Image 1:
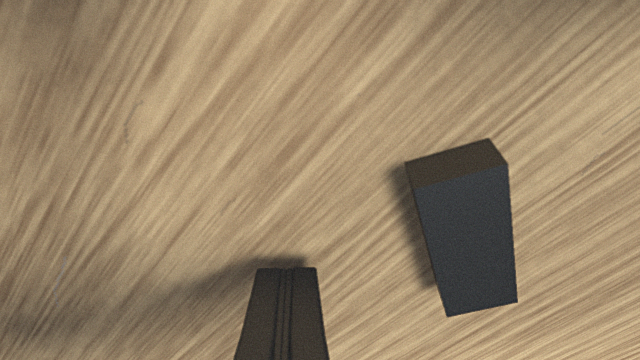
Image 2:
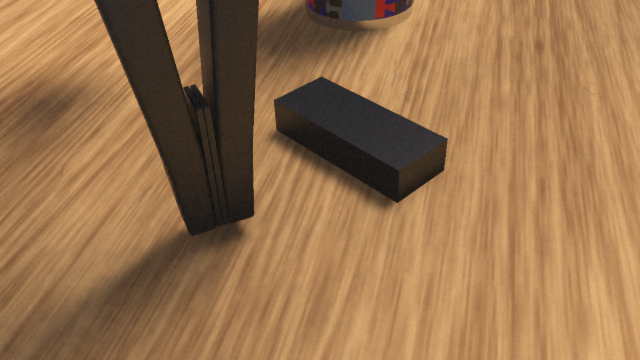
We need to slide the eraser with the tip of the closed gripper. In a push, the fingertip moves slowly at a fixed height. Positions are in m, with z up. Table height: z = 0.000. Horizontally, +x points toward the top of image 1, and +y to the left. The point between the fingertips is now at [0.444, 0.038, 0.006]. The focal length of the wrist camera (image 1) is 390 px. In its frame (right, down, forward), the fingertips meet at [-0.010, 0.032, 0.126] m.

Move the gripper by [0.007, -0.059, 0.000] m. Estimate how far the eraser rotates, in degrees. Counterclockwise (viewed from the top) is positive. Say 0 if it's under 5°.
40

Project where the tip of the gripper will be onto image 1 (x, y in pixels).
[476, 261]

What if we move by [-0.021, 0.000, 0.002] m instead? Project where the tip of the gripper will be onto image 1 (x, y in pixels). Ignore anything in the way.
[291, 323]
